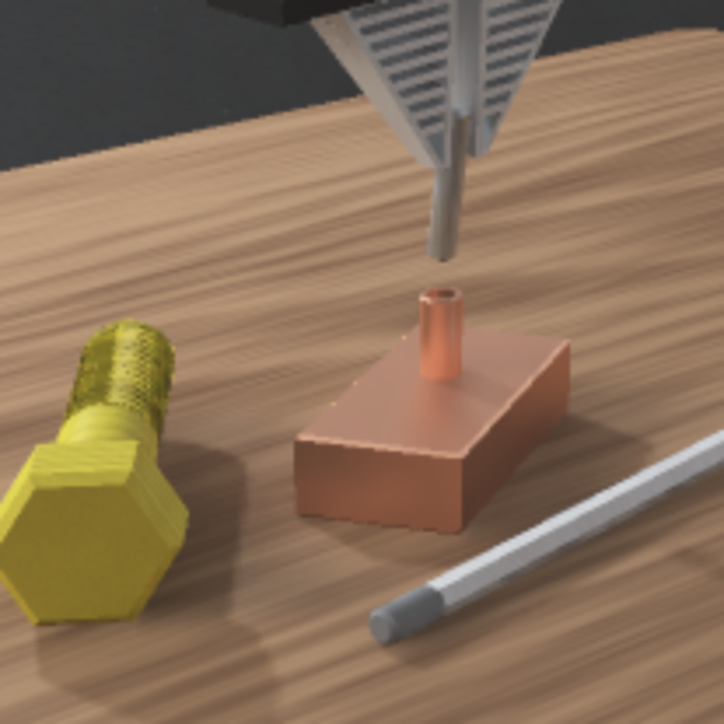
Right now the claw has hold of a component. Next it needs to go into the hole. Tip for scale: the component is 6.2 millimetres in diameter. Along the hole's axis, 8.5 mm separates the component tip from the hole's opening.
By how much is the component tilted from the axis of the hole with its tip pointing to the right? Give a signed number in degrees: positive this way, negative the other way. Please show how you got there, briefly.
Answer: Tip at [440, 258]
30 mm back along its center line: [455, 124]
If it were straight, that would be at [441, 125]
The difference has a component of 13.9 px to the right
At about 4.84 px/mm, that's 13.9 / 4.84 = 2.9 mm
Its rear end leans asin(2.9 / 30) = 6° that way, so its tip points to the left
Final answer: -6
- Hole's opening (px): [441, 293]
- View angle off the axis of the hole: 69°
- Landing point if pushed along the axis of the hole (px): [440, 295]
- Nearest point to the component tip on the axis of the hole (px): [441, 257]
